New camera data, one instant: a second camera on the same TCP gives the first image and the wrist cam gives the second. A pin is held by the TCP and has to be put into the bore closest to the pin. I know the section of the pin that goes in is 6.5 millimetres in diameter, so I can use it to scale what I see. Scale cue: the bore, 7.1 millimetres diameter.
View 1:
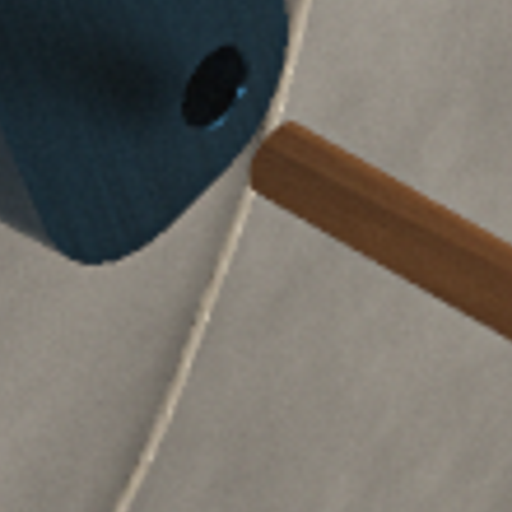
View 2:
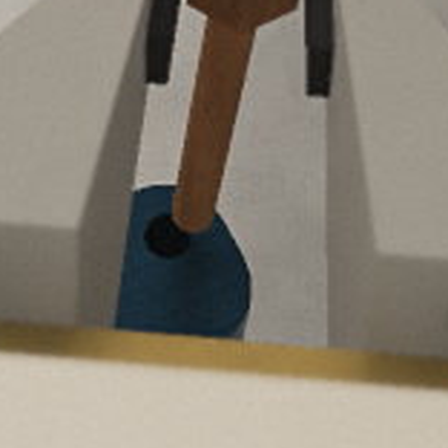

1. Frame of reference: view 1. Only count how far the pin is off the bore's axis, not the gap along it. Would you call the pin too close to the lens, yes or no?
No
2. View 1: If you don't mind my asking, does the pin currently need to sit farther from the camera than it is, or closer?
closer
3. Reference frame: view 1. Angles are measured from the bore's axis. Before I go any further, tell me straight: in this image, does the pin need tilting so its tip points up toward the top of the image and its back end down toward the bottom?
No
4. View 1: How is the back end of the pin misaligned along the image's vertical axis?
Tilted down
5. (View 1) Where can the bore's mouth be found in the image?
[216, 88]
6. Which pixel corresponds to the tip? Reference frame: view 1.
[276, 157]
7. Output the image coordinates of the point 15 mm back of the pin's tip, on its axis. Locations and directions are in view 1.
[429, 245]
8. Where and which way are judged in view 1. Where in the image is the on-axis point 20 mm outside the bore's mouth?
[423, 193]
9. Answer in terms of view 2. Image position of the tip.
[192, 212]
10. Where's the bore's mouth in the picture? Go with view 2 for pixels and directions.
[168, 235]
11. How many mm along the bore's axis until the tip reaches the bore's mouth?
6.3 mm
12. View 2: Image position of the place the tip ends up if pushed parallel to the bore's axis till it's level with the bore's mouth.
[190, 233]
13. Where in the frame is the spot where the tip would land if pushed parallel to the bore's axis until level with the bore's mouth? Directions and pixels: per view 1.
[213, 125]
